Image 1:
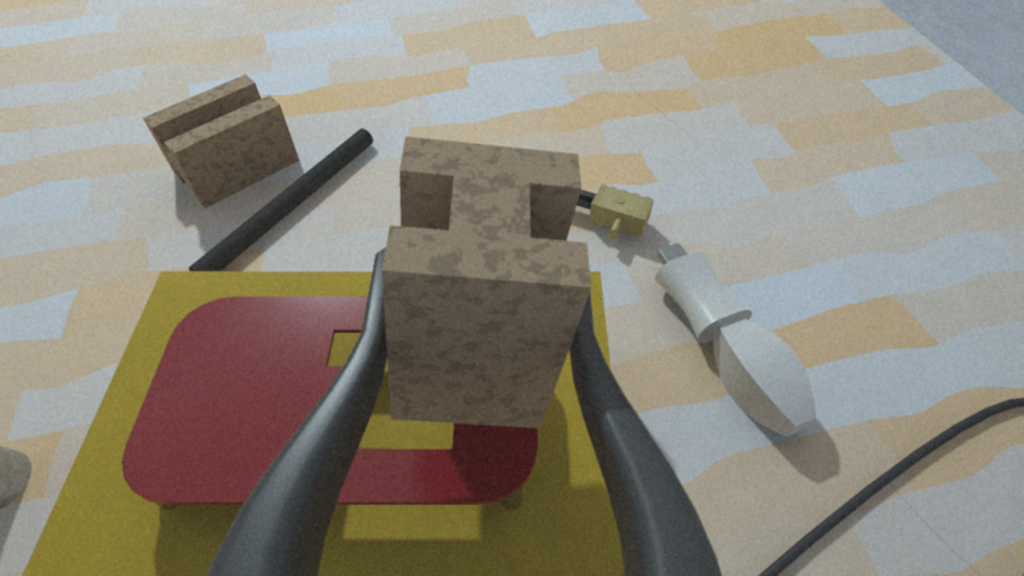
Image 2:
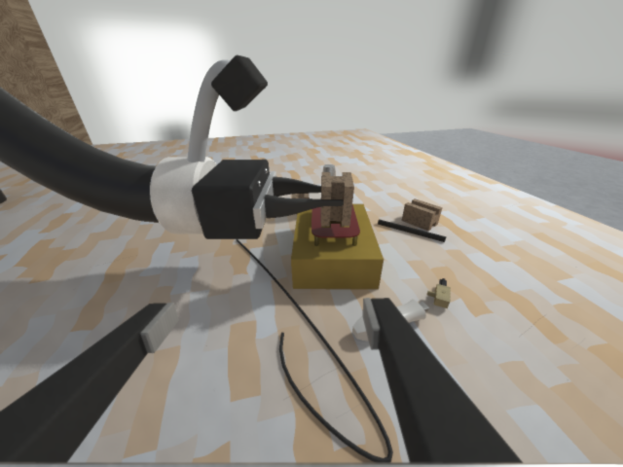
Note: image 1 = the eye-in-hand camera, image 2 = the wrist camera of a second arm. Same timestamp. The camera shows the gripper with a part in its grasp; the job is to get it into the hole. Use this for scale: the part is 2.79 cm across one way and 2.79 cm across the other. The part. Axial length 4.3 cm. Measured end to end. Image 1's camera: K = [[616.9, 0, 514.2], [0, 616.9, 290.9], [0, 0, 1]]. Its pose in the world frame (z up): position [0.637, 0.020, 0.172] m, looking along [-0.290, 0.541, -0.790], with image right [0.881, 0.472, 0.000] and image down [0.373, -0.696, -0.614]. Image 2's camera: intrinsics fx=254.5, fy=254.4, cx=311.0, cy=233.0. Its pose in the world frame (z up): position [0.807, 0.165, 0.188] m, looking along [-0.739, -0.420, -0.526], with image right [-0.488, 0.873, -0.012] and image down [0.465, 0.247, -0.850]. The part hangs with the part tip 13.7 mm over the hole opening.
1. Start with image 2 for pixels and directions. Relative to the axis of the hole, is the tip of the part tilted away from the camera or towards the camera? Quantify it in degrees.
away, 7 degrees
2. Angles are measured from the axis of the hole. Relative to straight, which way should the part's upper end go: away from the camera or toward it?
Its upper end should go away from the camera.
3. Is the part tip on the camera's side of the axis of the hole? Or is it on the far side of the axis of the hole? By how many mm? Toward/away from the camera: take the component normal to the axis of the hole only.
camera's side, 18.9 mm
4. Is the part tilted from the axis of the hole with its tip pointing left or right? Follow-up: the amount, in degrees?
left, 1 degree
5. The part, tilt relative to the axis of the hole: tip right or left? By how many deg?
left, 1 degree
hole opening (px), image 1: (388, 385)
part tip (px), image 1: (470, 360)
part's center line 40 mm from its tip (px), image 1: (489, 218)
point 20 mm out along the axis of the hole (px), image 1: (372, 334)
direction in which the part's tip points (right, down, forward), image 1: [-0.13, 0.62, 0.78]
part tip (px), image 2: (334, 217)
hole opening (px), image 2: (334, 220)
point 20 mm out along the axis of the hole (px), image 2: (335, 204)
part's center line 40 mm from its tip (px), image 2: (337, 181)
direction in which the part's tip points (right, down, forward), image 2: [0.00, 0.78, 0.63]
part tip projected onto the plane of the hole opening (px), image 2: (334, 229)
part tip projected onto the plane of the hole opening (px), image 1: (473, 393)
